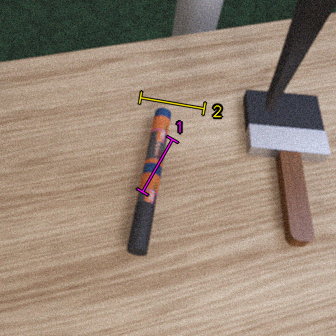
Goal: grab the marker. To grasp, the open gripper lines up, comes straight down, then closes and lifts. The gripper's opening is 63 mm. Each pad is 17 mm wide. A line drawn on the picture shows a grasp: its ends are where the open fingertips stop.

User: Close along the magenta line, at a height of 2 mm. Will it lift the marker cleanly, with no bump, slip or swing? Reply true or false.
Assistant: false
